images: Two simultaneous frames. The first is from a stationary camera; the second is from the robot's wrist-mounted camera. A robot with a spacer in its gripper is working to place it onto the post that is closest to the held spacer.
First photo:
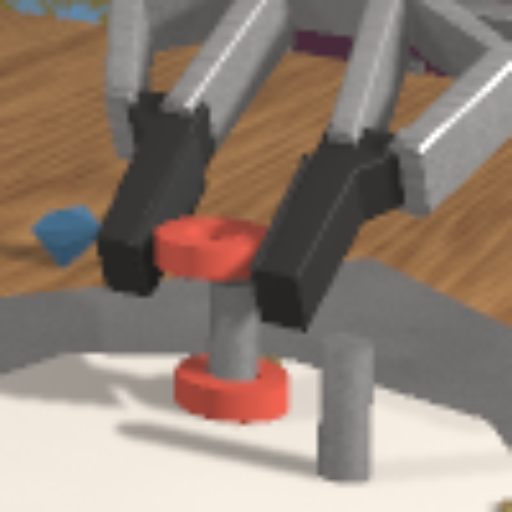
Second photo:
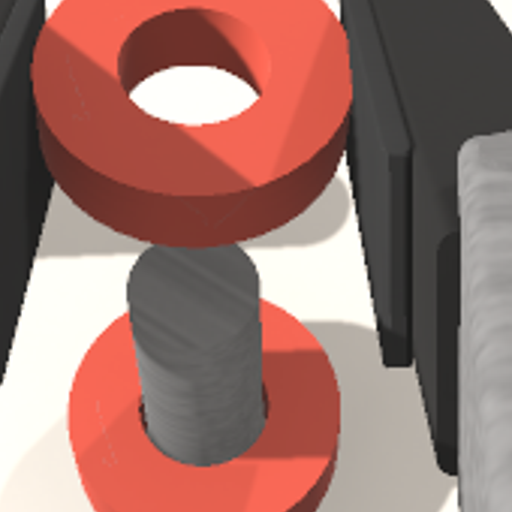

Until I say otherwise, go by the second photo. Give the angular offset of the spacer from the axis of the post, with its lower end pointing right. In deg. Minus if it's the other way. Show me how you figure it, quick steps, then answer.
Lower end at (193, 121)
10 mm back along its center line: (194, 42)
If it were straight, that would be at (187, 43)
The difference has a component of 6.6 px right
At about 12.69 px/mm, that's 6.6 / 12.69 = 0.5 mm
Its tail end leans asin(0.5 / 10) = 3° that way, so its lower end points left
Answer: -3
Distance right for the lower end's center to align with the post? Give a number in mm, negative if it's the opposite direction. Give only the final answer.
-1.2
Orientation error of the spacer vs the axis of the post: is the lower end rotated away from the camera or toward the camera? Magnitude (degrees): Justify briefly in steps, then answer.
If it were straight, the spacer would be seen about 38° from end-on
It's seen about 38° from end-on
Its tail end leans 38 - 38 = 0°
Answer: 0 degrees
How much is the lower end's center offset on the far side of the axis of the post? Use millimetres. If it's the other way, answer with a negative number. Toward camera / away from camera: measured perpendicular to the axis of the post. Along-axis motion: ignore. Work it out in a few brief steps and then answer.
The second photo: lower end at (193, 121), post at (193, 288)
The first photo: lower end at (213, 264), post at (234, 280)
Let g be the gap along the axis, d the offset away from the second photo's camera, and s the offset to the right in the second photo
s ≈ 1.2 mm
In the second photo it looks 13.9 mm out along the axis: 0.52 g + 0.86 d - 0.01 s = 13.9
In the first photo it looks 3.1 mm out along the axis: 0.96 g - 0.28 d + 0.09 s = 3.1
Solving: g = 6.7 mm, d = 12.1 mm
Answer: 12.1
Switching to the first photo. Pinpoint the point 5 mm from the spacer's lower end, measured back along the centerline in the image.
(213, 242)
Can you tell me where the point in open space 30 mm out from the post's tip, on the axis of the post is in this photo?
(237, 151)
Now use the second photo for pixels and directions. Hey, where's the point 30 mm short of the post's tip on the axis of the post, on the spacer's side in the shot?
(171, 53)
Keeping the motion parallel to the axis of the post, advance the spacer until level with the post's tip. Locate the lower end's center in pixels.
(197, 167)
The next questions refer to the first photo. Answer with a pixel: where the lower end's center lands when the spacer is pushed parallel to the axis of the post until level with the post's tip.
(213, 293)
